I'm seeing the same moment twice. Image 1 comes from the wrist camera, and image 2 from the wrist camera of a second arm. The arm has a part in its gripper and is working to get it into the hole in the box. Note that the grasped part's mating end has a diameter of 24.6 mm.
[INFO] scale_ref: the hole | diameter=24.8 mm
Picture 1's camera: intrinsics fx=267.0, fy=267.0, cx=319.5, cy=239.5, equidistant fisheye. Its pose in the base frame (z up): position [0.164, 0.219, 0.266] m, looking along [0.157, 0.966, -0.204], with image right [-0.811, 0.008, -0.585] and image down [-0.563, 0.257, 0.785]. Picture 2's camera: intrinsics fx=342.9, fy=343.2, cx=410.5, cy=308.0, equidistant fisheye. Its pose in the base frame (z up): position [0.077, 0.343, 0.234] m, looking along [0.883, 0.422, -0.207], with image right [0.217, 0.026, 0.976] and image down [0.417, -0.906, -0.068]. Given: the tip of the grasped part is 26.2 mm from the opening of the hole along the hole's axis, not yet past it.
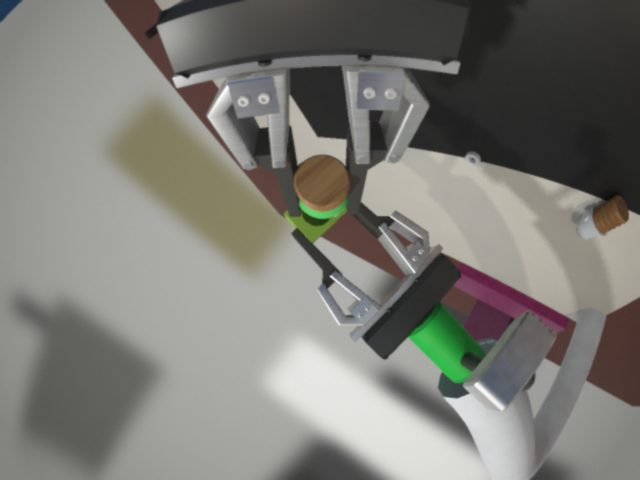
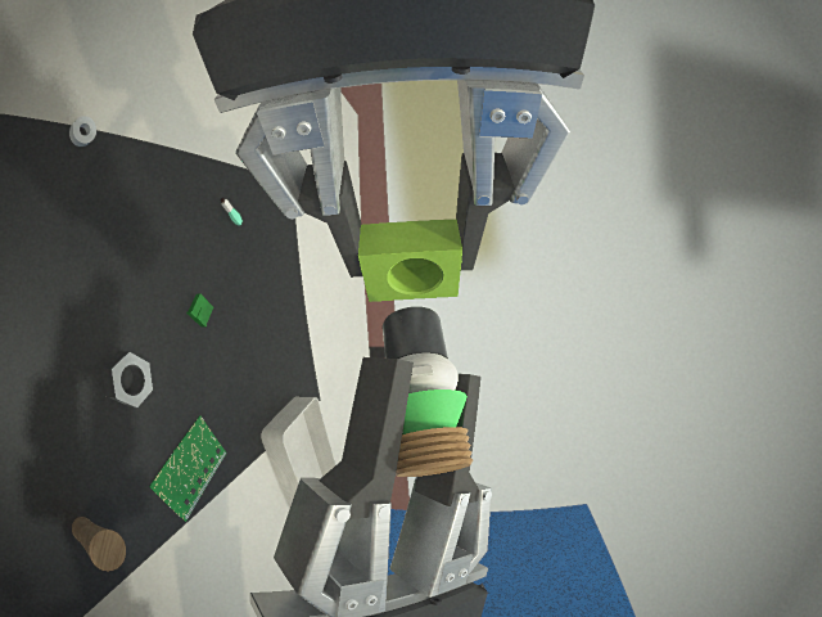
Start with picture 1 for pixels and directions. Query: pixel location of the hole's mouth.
(317, 210)
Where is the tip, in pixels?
(323, 202)
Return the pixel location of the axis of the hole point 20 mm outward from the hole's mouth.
(318, 205)
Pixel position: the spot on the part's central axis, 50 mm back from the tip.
(322, 185)
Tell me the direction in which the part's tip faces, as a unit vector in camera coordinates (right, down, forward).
[0.03, 0.05, 1.00]
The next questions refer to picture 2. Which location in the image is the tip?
(410, 322)
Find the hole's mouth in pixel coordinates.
(415, 277)
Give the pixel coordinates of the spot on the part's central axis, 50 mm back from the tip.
(429, 439)
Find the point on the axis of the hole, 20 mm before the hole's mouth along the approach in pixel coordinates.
(417, 312)
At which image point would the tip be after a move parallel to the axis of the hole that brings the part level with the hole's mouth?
(408, 275)
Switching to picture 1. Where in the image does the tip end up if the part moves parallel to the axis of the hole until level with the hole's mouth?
(321, 209)
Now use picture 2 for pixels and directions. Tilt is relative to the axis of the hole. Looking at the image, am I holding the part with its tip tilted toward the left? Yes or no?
Yes
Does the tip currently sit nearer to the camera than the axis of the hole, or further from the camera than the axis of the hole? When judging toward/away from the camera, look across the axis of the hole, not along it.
Nearer
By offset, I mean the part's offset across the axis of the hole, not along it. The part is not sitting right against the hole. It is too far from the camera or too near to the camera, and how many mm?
Too near to the camera, by 2.1 mm.
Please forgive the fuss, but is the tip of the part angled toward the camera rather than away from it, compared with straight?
Yes
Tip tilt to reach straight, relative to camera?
2° away from the camera.
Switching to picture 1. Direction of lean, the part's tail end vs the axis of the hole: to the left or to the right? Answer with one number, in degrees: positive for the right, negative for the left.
-5
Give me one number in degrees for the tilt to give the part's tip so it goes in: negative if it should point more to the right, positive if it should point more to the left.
+5°
